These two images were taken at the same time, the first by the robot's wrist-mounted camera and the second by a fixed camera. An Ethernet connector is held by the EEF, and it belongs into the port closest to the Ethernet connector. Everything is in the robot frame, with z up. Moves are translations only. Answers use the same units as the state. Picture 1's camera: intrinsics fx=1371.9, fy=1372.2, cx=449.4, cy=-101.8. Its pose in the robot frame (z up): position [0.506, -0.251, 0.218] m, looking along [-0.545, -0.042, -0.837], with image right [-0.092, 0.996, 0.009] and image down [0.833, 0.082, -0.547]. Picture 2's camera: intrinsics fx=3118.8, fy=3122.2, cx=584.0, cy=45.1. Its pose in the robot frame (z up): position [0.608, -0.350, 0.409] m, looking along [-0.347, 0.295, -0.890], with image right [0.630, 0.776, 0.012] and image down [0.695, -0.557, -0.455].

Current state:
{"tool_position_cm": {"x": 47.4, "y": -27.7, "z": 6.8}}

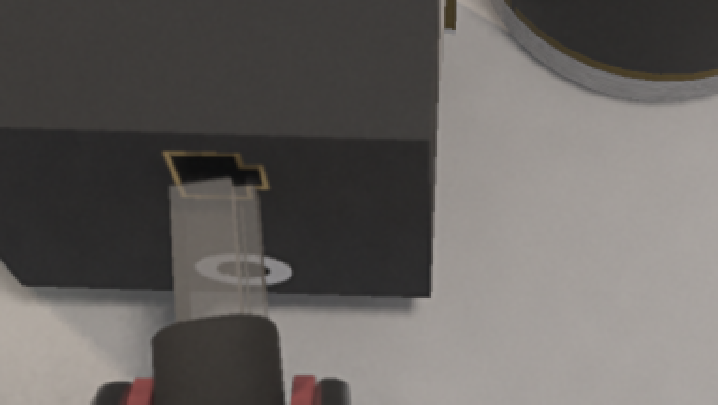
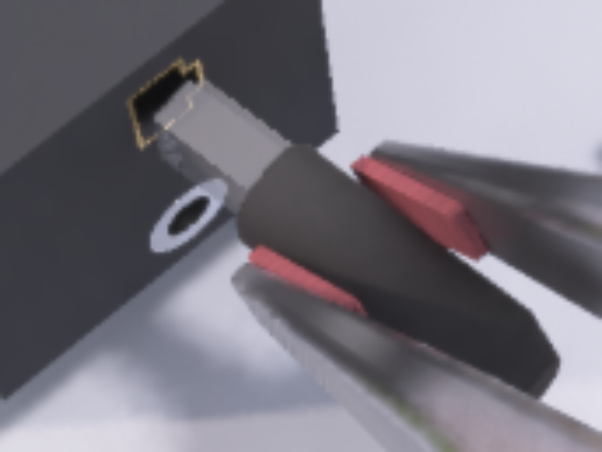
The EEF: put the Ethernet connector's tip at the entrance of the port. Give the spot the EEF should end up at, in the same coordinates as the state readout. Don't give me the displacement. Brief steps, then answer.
Now at {"x": 47.4, "y": -27.7, "z": 6.8}
Move by {"x": -0.2, "y": 0.0, "z": 0.0}
x: 47.4 - 0.2 = 47.2
y: -27.7 + 0.0 = -27.7
z: 6.8 + 0.0 = 6.8
Answer: {"x": 47.2, "y": -27.7, "z": 6.8}
